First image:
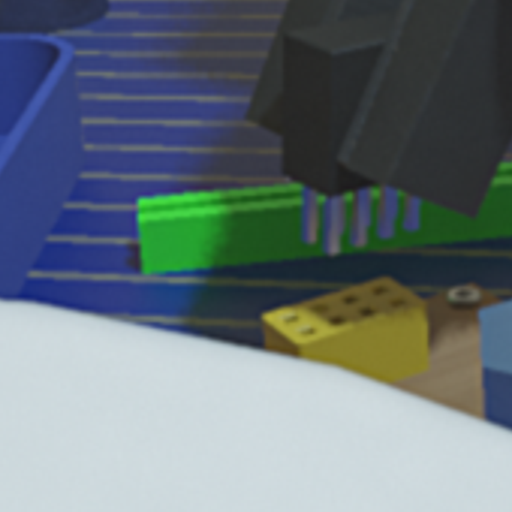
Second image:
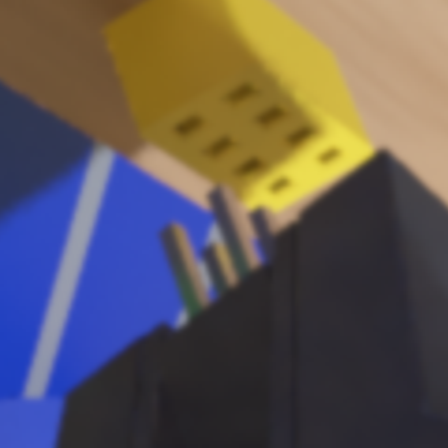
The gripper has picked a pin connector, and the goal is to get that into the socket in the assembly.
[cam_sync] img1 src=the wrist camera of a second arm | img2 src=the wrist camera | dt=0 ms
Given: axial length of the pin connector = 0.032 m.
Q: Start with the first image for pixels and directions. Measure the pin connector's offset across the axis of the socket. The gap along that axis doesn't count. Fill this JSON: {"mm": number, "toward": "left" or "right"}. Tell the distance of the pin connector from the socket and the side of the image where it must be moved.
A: {"mm": 3.2, "toward": "left"}
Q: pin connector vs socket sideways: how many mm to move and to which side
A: 3.2 mm, left
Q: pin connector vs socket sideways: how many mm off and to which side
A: 3.2 mm, right
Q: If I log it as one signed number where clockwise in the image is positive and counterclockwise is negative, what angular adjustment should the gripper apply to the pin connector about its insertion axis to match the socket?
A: 8°
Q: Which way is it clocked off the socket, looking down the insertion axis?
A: Counterclockwise
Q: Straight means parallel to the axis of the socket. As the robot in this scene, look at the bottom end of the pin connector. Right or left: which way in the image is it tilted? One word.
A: left
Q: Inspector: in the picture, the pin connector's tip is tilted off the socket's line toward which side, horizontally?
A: Left
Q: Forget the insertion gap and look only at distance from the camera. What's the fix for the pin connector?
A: Move it toward the camera.
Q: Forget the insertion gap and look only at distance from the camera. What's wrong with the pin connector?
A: Too far from the camera.
